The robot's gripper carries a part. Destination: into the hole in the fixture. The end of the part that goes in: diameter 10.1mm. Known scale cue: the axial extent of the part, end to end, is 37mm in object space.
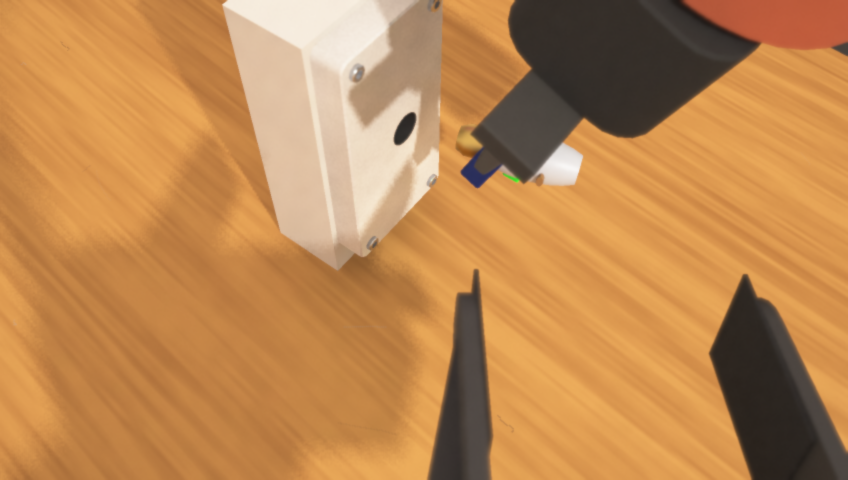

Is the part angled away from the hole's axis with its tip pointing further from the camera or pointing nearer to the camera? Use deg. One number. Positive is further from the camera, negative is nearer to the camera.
-13
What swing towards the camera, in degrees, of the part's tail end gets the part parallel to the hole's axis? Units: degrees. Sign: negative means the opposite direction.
13
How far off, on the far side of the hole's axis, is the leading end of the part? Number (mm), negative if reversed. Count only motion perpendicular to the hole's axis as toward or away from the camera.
-5.7
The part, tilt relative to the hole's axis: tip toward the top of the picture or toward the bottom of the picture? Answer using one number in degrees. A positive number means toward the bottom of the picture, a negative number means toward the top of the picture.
14
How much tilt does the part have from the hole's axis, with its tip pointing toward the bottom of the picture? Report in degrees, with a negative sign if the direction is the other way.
14
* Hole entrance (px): (405, 128)
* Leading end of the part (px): (458, 137)
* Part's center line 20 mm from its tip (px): (522, 154)
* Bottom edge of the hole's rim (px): (396, 144)
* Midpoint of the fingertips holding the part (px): (495, 151)
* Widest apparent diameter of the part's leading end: 24 px
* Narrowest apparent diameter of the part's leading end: 3 px
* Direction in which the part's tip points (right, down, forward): [-0.95, -0.28, 0.14]
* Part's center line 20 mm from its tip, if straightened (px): (513, 168)
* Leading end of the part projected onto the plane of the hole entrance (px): (407, 108)
